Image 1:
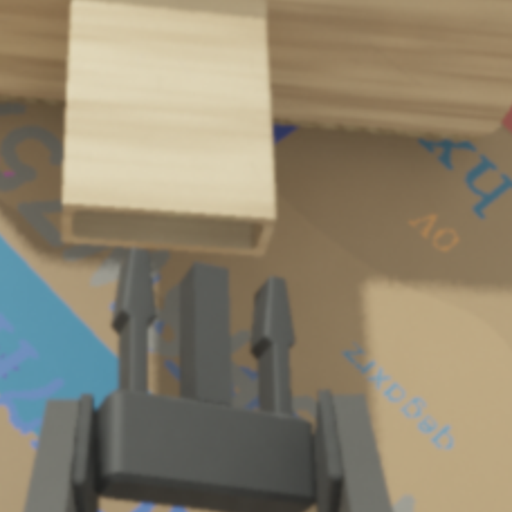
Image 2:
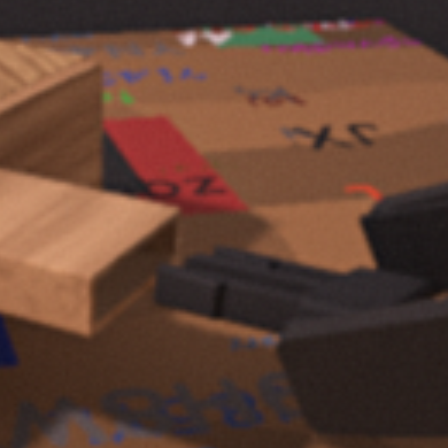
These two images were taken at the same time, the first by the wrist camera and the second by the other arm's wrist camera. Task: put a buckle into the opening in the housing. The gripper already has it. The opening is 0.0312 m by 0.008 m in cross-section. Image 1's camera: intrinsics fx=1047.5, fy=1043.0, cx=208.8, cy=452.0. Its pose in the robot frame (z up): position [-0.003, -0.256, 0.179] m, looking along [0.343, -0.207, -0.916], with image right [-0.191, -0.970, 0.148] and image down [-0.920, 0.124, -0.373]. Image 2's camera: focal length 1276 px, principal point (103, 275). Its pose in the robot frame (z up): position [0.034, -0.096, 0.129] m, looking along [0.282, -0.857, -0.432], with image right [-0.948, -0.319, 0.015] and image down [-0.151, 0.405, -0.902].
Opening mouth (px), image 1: (167, 230)
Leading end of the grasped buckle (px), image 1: (203, 273)
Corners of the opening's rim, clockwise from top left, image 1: (72, 209), (265, 223), (256, 250), (71, 237)
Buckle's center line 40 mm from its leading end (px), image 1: (207, 501)
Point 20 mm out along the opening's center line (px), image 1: (167, 337)
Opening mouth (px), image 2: (137, 269)
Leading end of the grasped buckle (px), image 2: (187, 273)
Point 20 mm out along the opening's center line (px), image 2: (243, 295)
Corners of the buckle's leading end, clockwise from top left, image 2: (157, 265), (220, 244), (214, 280), (152, 304)
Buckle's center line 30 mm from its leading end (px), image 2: (350, 311)
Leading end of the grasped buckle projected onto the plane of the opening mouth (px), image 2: (153, 264)
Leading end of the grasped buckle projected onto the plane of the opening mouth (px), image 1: (203, 238)
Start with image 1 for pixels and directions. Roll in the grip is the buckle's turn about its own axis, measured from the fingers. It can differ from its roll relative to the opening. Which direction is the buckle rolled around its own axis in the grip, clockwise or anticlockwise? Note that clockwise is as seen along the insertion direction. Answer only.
Clockwise
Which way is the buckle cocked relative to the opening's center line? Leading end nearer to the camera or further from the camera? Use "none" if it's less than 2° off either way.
none
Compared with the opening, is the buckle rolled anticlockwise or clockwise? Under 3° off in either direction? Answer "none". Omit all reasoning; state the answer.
Clockwise
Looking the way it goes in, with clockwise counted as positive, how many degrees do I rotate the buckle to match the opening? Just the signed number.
-13.7
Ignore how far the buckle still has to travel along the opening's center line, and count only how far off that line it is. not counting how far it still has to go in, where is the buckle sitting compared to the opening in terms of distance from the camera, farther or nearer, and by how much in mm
farther, 2.4 mm
